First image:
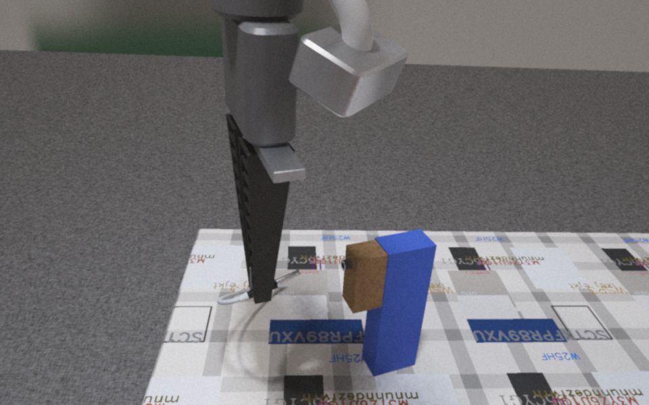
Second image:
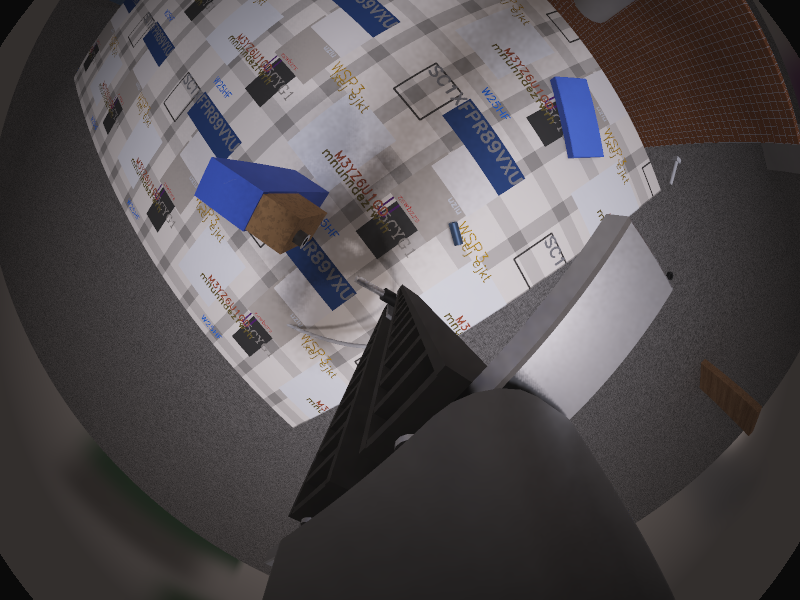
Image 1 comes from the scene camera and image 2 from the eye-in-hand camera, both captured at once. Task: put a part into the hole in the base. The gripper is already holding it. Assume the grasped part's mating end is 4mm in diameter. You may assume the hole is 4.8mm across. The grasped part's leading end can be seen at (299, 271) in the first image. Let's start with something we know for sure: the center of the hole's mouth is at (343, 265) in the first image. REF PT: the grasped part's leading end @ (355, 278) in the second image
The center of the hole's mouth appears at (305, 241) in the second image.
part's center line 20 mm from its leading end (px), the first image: (273, 283)
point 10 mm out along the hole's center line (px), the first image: (330, 268)
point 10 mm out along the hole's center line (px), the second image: (320, 252)
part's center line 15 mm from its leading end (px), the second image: (379, 291)
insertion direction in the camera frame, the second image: [-0.81, -0.56, -0.17]
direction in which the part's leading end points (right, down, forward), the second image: [-0.77, -0.43, -0.47]
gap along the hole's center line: 33.1 mm
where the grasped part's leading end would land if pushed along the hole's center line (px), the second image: (303, 242)
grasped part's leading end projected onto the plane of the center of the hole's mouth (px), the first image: (343, 263)
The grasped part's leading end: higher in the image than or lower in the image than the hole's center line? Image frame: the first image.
higher
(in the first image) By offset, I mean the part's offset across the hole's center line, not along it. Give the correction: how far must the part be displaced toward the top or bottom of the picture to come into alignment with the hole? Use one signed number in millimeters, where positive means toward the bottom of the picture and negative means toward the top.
+1.7 mm
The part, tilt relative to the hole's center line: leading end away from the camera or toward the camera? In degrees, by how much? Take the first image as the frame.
12.9° toward
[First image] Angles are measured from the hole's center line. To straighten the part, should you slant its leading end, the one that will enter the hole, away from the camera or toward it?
away
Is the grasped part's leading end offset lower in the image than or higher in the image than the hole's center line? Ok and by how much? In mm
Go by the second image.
0.7 mm lower
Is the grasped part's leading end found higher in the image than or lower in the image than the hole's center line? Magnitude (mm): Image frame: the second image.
0.7 mm lower
